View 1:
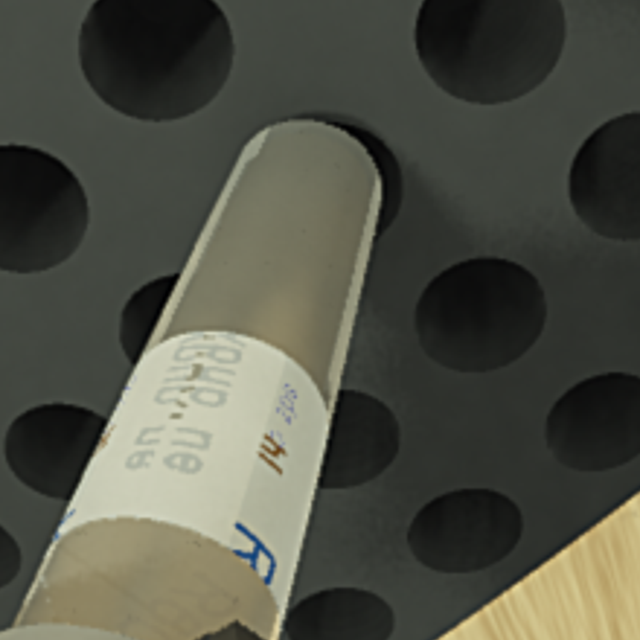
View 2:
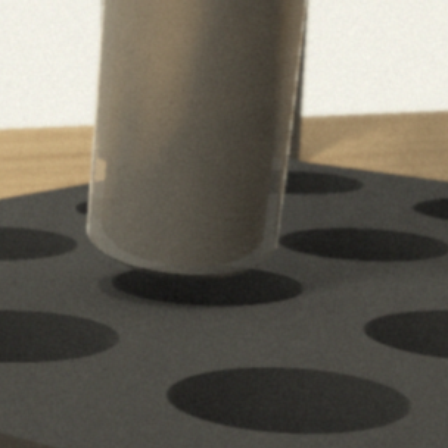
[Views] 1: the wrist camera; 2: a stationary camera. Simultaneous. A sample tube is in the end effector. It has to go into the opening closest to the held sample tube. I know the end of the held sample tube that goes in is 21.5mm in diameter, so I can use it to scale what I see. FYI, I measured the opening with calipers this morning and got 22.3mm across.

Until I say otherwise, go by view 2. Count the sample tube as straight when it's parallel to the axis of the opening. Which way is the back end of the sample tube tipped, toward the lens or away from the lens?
Toward the lens
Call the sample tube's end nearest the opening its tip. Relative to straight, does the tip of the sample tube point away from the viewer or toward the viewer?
away
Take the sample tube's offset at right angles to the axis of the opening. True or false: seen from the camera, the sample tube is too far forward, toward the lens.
True
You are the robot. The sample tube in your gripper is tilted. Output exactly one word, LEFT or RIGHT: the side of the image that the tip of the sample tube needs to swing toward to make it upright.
RIGHT
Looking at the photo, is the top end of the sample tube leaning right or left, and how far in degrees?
Right, 3°
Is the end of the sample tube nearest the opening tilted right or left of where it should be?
left
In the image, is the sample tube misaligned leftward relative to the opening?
Yes
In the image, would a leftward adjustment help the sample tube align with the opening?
No
